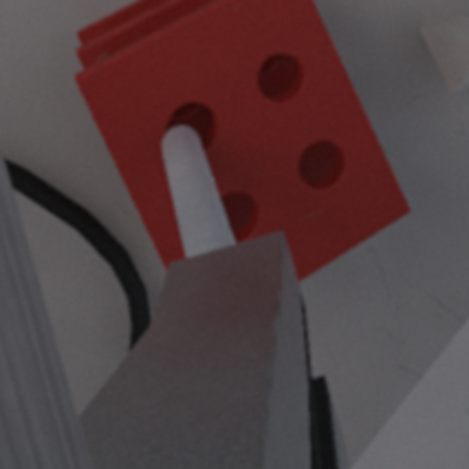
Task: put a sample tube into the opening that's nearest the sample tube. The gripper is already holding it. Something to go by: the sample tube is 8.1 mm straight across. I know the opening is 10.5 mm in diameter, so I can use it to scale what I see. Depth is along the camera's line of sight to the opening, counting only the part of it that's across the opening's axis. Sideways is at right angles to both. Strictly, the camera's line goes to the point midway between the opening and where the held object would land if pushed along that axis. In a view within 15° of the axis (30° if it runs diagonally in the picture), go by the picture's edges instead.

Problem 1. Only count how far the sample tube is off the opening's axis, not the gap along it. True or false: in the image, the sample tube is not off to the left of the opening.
False
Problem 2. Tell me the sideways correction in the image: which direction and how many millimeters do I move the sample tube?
Right, 3.5 mm
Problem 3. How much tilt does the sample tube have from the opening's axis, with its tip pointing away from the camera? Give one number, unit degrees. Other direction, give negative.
-3
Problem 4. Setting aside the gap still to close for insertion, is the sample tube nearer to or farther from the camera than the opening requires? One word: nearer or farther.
farther
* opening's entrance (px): (192, 128)
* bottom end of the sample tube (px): (180, 143)
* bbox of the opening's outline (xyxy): [168, 103, 216, 153]
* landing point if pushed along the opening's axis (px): (179, 142)
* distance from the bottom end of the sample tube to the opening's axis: 3.9 mm
